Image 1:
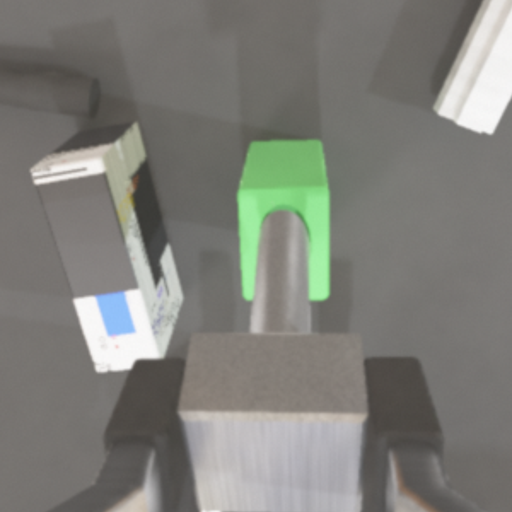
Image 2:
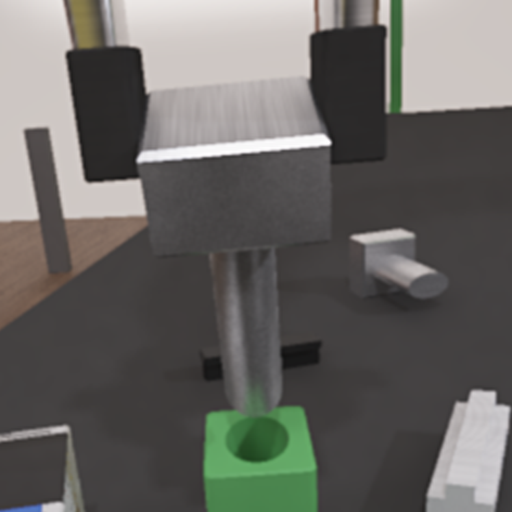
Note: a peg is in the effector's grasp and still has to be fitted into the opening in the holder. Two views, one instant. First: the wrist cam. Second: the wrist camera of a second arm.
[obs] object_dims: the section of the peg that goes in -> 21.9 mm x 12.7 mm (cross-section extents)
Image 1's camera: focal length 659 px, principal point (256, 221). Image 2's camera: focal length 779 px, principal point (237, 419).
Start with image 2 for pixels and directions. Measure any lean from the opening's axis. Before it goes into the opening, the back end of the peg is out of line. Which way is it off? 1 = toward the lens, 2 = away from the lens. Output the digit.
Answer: 1

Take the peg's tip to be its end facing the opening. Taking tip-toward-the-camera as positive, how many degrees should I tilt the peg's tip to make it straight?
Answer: 17 degrees

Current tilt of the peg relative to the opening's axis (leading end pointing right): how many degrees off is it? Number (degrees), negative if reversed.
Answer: 1

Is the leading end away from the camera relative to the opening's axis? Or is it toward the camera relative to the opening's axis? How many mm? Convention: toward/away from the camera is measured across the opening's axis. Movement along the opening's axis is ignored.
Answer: 5.0 mm away

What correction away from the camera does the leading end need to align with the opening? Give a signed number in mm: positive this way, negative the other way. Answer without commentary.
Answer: -5.0
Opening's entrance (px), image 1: (284, 245)
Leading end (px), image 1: (283, 245)
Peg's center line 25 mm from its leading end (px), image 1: (280, 319)
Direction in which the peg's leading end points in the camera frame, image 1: [0.06, -0.62, 0.78]
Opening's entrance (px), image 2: (257, 438)
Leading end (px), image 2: (253, 385)
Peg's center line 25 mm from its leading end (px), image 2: (245, 289)
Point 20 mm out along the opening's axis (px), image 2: (251, 354)
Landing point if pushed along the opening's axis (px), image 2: (256, 428)
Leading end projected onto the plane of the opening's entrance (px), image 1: (284, 228)
